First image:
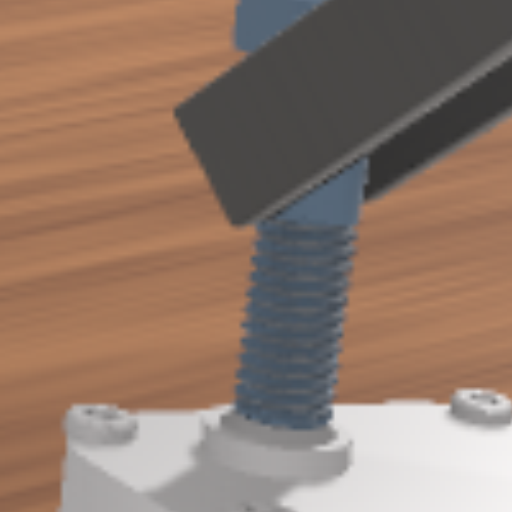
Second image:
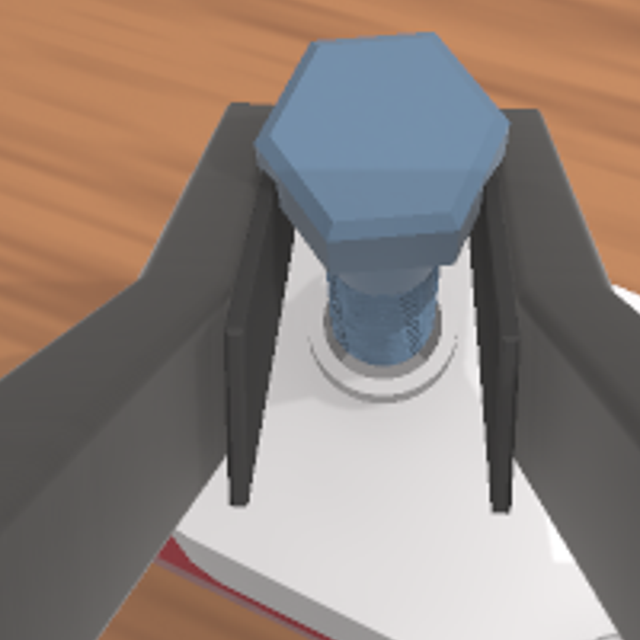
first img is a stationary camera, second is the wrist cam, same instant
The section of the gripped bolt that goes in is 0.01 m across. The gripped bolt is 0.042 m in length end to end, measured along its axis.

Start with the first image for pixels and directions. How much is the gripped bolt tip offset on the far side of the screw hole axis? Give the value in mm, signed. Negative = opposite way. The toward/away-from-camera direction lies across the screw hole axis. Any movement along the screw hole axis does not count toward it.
-0.1
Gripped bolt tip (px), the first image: [281, 414]
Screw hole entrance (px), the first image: [278, 427]
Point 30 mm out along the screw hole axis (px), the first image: [318, 121]
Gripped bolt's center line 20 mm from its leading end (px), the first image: [308, 212]
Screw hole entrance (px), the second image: [382, 321]
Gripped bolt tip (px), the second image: [382, 318]
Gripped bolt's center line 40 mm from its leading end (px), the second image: [382, 137]
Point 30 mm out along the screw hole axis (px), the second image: [381, 198]
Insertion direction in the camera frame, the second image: [0.02, 0.46, 0.89]
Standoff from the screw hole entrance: 1.3 mm
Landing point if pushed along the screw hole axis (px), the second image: [382, 322]
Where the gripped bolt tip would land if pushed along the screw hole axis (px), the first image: [279, 427]
